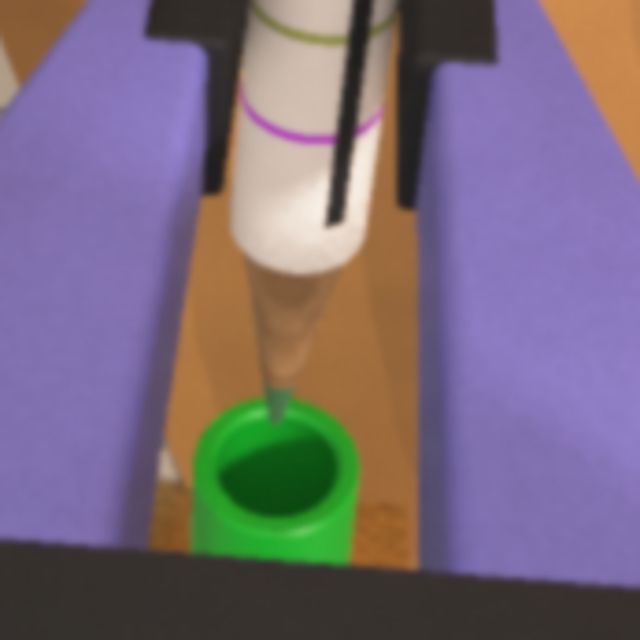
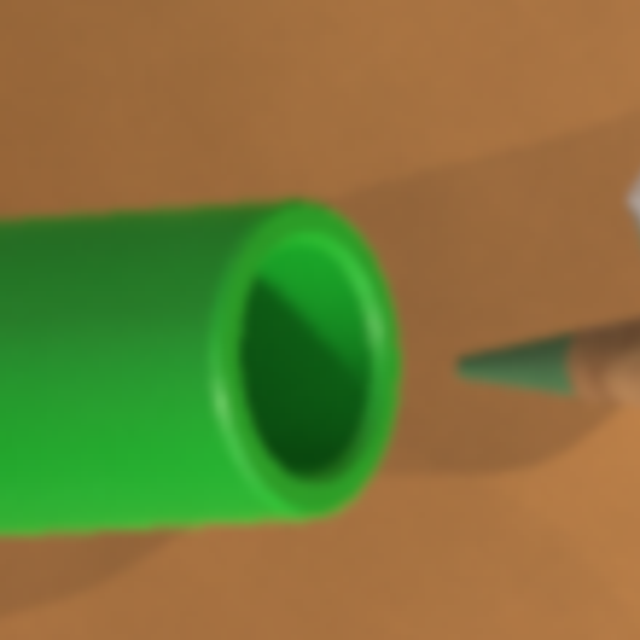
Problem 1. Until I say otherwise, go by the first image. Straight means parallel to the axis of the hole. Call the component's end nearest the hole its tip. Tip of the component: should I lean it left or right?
Right.
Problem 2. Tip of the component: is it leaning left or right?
Left.
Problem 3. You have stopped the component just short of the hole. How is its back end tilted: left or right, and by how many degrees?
Right, 2°
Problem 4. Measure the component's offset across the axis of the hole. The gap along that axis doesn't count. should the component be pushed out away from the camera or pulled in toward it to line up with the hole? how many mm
pushed out away from the camera, 2.6 mm
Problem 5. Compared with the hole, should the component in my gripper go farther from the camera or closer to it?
It should go farther from the camera.
